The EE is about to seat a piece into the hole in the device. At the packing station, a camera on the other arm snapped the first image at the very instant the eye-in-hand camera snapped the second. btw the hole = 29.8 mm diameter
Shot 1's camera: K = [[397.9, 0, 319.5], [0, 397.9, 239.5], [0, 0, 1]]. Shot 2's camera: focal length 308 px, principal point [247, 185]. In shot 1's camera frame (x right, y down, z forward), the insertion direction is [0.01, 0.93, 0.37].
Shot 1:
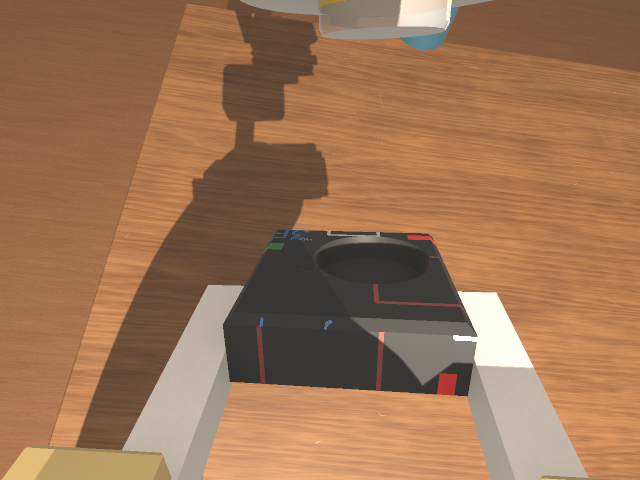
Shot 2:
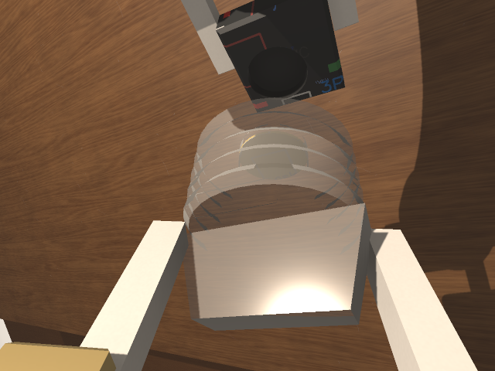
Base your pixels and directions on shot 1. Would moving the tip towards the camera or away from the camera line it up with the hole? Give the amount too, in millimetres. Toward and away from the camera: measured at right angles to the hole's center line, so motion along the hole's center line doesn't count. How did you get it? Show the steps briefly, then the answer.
Shot 1: tip at [382, 33], hole at [371, 256]
Shot 2: tip at [273, 147], hole at [277, 75]
Let g be the gap along the axis, d the offset away from shot 1's camera, and s the offset to the right in shot 1
s ≈ 0.2 mm
In shot 1 it looks 45.8 mm out along the axis: 0.91 g + 0.41 d = 45.8
In shot 2 it looks 26.8 mm out along the axis: 0.56 g + 0.79 d + 0.25 s = 26.8
Solving: g = 51.5 mm, d = -2.7 mm
Answer: 2.7 mm away
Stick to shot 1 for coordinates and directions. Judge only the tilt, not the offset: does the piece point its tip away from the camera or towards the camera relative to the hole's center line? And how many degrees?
0 deg
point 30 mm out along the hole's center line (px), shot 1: [377, 138]
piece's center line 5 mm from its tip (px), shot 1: [383, 5]
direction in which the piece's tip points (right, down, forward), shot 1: [0.03, 0.93, 0.38]
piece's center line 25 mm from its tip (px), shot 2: [273, 200]
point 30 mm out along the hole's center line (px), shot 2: [276, 115]
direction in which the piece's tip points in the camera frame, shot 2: [0.05, -0.80, 0.60]
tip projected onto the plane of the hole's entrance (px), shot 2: [275, 71]
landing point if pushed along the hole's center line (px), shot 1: [372, 260]
